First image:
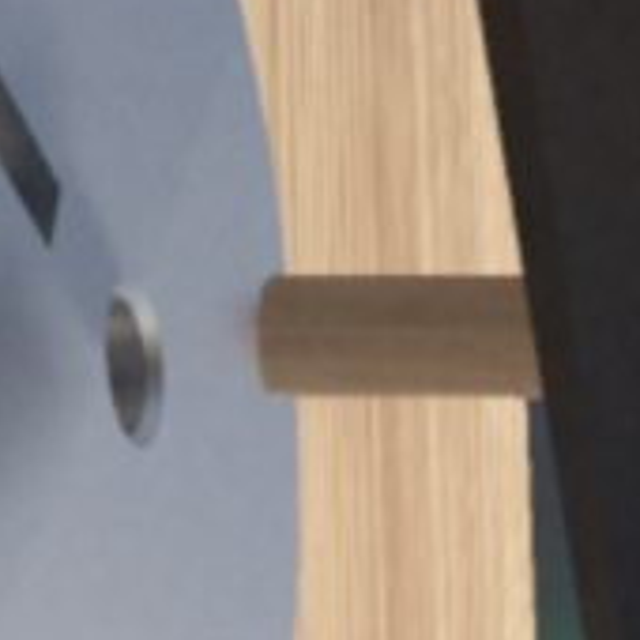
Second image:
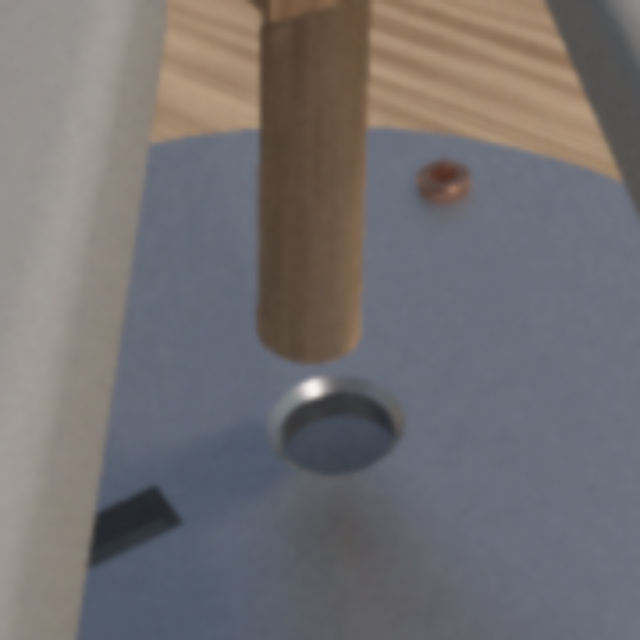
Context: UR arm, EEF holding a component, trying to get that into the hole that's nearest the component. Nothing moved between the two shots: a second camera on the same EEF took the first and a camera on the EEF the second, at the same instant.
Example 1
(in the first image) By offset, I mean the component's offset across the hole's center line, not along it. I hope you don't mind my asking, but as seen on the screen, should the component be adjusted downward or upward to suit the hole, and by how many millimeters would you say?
Downward, 1.0 mm
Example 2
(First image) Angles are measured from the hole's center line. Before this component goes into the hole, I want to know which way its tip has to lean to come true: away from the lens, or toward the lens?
Away from the lens
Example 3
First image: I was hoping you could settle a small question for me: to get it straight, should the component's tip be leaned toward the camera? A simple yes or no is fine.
No
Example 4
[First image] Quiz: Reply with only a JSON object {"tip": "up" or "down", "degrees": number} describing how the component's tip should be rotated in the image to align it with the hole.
{"tip": "down", "degrees": 5}
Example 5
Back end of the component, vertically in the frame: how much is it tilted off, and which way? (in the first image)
5°, down
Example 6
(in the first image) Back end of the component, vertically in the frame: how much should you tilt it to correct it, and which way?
5°, up
